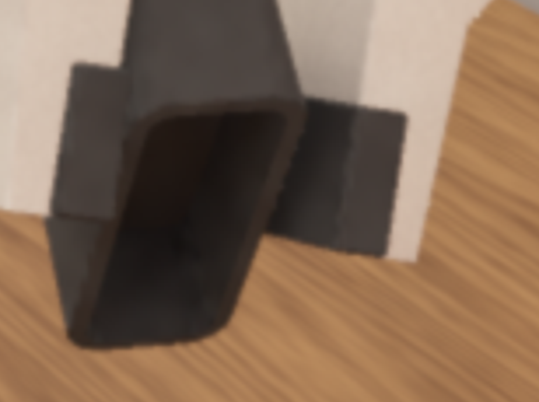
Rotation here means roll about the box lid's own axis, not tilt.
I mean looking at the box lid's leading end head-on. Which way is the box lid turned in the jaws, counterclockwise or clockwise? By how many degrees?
Counterclockwise, 18°

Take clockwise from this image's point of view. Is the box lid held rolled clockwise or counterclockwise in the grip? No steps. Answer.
Counterclockwise
